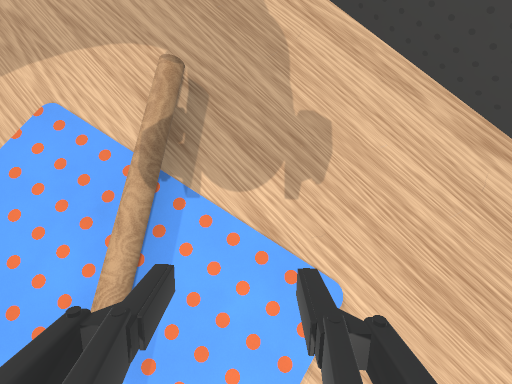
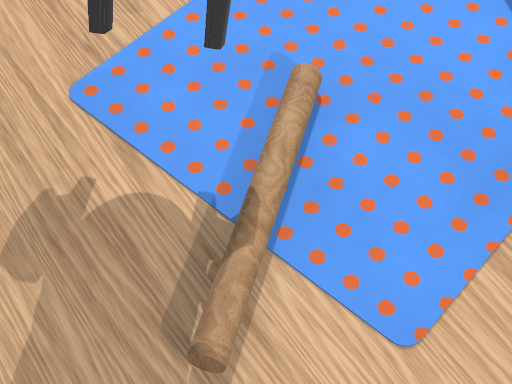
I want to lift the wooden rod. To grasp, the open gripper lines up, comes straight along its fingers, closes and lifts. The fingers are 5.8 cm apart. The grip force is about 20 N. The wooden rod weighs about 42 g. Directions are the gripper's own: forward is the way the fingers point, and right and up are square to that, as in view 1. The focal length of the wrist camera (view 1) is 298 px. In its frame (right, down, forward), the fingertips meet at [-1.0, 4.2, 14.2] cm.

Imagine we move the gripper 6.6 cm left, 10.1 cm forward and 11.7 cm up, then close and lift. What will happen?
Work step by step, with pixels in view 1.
Open fingertips: [116, 56] and [196, 58]
Their height above the table: 3.5 cm
Way in: clear.
Between the pads: nothing. They close 1.3 cm short of it.
Answer: The fingers miss it, and close on air.
